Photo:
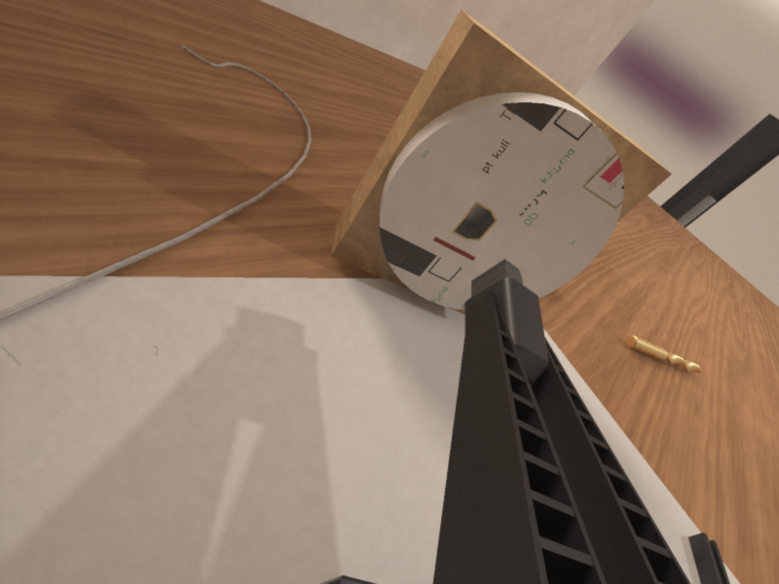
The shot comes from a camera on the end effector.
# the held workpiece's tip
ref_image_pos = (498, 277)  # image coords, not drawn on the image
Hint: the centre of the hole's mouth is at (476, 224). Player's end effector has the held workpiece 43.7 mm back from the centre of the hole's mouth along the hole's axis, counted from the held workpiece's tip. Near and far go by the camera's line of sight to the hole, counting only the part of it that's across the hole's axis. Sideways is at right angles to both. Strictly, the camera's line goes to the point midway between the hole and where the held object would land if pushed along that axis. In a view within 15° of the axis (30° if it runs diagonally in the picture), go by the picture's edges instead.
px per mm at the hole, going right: 2.3
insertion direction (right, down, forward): [0.00, -0.68, 0.74]
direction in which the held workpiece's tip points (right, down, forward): [0.12, -0.77, 0.63]
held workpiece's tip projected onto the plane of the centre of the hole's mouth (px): (478, 215)
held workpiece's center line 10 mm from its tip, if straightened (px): (504, 295)

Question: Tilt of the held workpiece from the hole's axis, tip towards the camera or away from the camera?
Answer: towards

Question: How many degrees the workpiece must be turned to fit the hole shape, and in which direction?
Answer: 7° counterclockwise

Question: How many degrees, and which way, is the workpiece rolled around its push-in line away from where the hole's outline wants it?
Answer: 7° clockwise.

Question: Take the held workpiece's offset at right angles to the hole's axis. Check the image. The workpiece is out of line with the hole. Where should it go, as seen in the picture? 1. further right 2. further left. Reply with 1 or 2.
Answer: 2

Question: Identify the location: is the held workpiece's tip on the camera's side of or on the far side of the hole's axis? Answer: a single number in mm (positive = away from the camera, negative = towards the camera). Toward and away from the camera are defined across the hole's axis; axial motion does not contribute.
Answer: -4
